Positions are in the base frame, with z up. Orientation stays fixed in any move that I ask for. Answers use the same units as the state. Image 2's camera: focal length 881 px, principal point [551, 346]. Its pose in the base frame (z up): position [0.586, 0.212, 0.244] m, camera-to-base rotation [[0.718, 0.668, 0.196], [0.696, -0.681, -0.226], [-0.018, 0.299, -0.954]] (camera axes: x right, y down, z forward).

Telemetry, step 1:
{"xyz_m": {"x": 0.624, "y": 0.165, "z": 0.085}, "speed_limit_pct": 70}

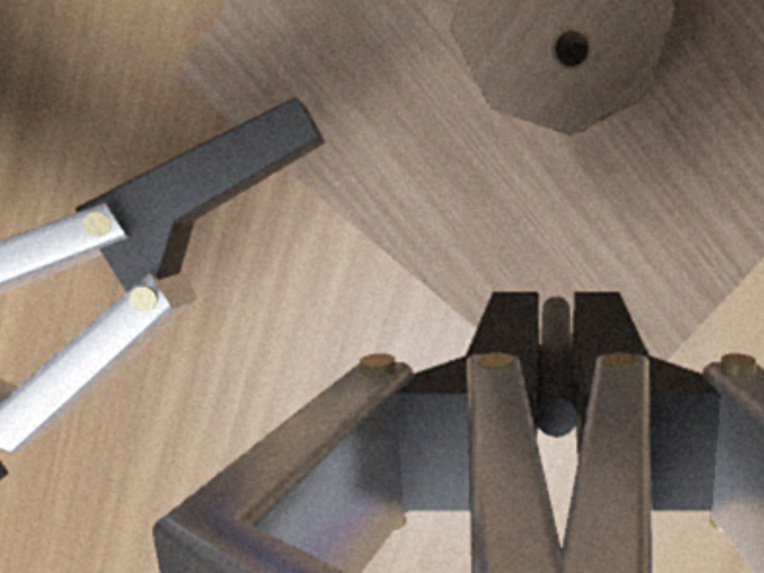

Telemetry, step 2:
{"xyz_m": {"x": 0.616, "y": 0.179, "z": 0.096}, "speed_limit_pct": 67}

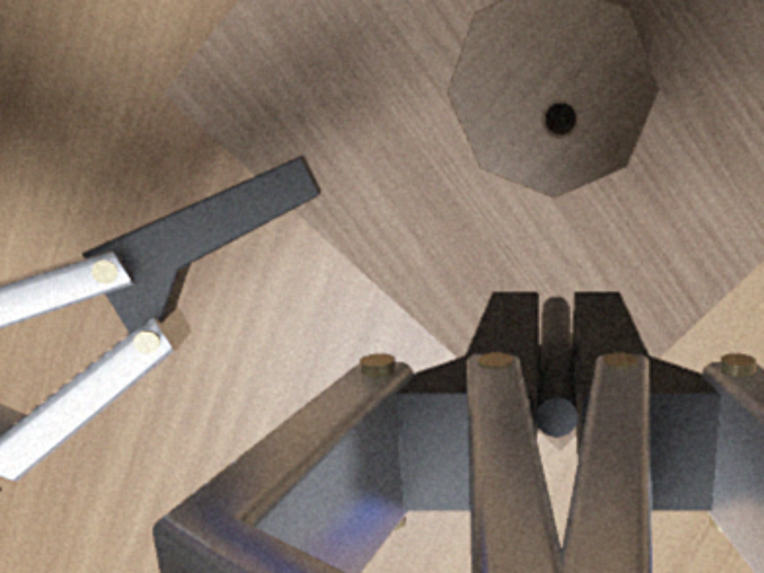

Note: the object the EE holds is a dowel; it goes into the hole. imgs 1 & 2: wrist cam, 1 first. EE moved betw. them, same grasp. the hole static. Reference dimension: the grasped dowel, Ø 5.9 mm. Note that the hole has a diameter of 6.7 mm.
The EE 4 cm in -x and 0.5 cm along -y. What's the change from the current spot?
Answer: {"x": -0.040, "y": -0.005, "z": 0.000}
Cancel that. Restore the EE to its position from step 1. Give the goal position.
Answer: {"x": 0.624, "y": 0.165, "z": 0.085}
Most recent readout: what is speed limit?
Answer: 67%
